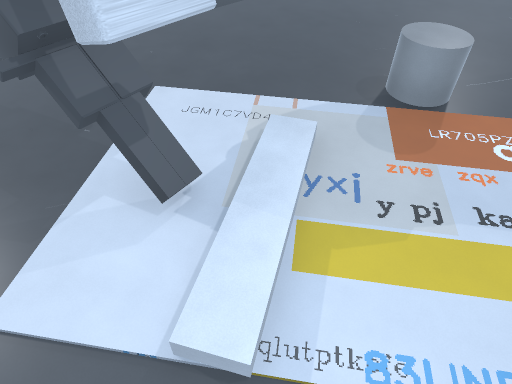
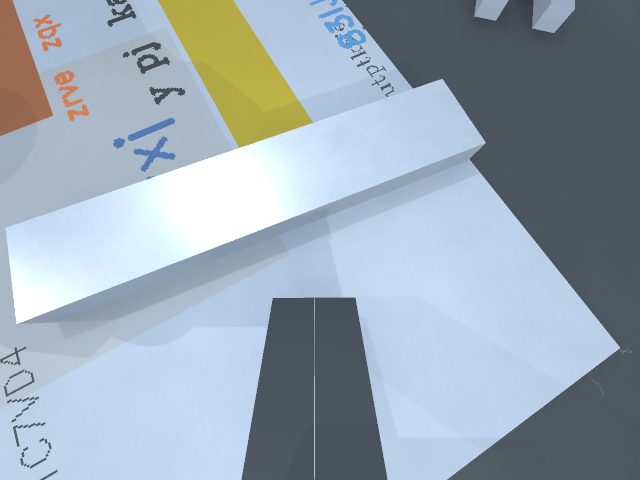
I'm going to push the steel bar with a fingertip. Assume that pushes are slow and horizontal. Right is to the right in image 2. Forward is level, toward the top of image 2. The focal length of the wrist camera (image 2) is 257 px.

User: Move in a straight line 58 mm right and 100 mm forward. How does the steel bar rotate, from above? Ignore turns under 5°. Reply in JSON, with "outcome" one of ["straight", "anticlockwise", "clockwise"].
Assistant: {"outcome": "anticlockwise"}
